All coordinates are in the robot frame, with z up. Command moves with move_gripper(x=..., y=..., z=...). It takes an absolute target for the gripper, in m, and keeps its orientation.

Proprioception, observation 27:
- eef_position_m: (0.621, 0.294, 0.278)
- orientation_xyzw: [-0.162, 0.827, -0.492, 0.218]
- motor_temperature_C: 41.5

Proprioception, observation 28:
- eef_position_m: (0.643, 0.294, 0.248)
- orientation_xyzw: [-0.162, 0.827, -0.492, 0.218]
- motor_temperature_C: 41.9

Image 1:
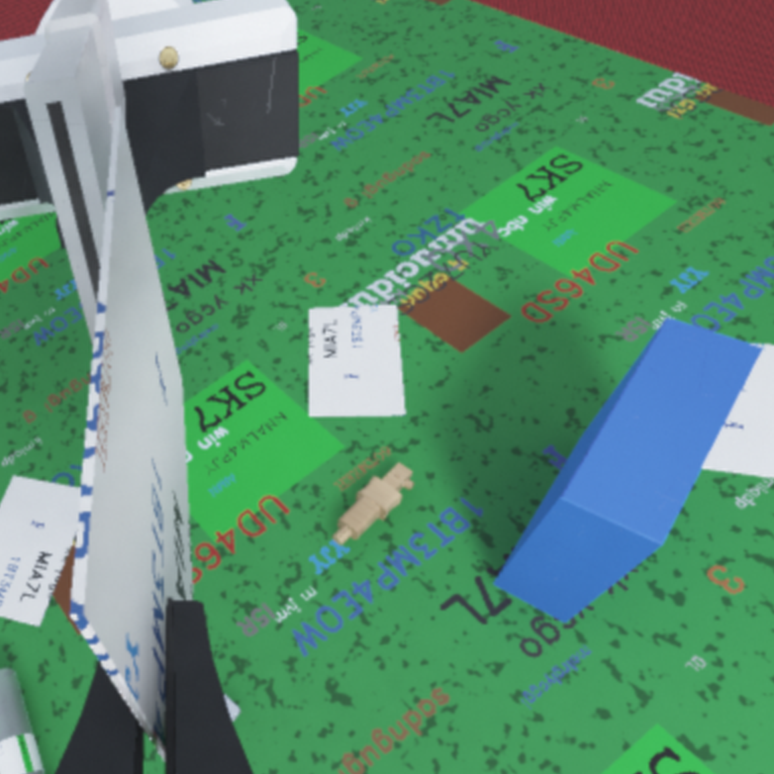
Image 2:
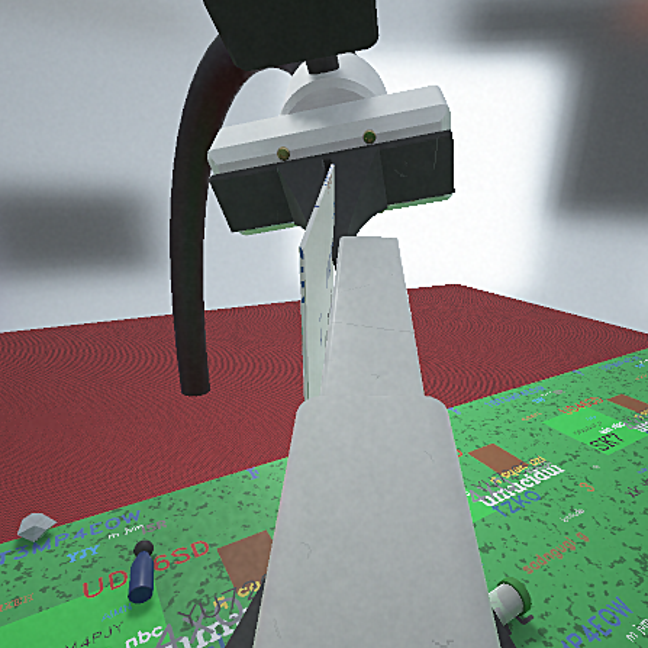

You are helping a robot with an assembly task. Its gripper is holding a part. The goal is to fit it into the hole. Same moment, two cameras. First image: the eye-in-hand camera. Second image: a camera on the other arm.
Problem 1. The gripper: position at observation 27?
(0.621, 0.294, 0.278)

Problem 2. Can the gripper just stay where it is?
move_gripper(x=0.643, y=0.294, z=0.248)
